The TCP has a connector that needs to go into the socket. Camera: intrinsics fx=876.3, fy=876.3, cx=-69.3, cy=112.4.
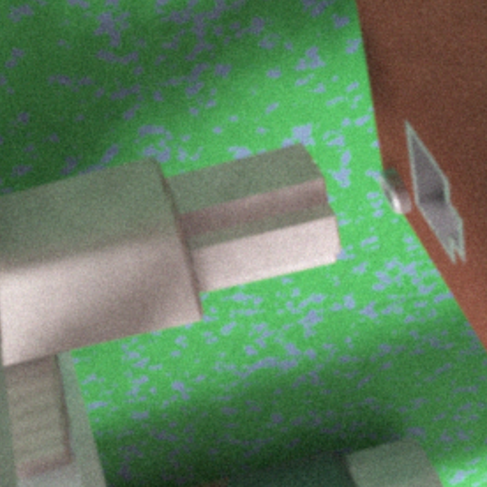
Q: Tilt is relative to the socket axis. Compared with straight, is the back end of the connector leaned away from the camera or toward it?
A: Toward the camera

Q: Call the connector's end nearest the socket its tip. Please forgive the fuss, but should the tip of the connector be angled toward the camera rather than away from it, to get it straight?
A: Yes

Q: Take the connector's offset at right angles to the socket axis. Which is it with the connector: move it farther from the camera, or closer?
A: Move it closer to the camera, 4.0 mm.

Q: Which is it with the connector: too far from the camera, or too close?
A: Too far from the camera, 4.0 mm.

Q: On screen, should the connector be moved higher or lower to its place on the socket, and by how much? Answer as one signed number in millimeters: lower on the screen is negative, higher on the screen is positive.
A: -2.4 mm

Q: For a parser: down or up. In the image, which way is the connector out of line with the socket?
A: up

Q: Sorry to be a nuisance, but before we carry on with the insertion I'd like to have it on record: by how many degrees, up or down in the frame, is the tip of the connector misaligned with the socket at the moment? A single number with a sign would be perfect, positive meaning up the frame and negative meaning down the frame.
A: -4°

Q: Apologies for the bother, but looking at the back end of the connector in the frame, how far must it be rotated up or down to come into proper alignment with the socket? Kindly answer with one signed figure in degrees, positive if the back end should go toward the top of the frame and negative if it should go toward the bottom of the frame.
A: -4°
